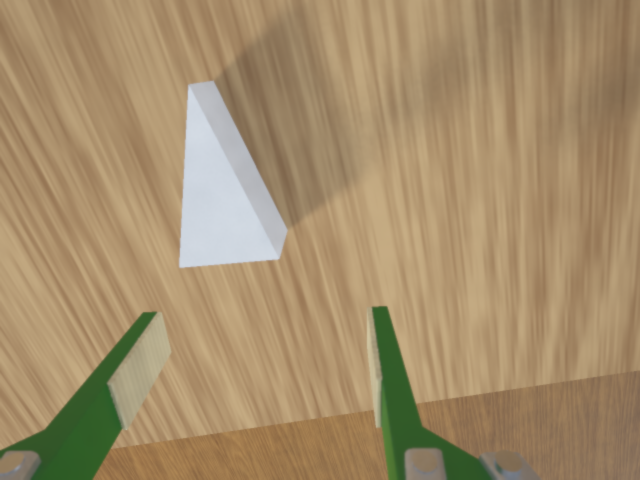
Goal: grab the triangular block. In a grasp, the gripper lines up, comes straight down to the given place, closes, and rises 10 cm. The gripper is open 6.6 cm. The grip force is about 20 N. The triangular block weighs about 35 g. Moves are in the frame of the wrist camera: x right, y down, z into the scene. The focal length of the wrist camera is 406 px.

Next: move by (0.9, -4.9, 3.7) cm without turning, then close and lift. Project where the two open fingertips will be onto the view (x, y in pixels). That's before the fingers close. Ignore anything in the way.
(220, 196) and (377, 190)

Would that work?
No

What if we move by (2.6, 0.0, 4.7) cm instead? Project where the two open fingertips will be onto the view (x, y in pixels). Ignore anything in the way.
(264, 308) and (413, 304)

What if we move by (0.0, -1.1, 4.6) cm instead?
(206, 283) and (354, 279)

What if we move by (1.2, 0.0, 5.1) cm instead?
(234, 306) and (380, 303)

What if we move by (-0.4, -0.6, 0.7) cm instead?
(161, 310) and (351, 306)

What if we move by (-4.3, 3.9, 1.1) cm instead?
(58, 433) and (240, 432)

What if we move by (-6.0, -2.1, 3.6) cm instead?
(56, 262) and (211, 257)

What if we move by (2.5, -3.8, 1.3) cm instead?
(248, 219) and (432, 212)
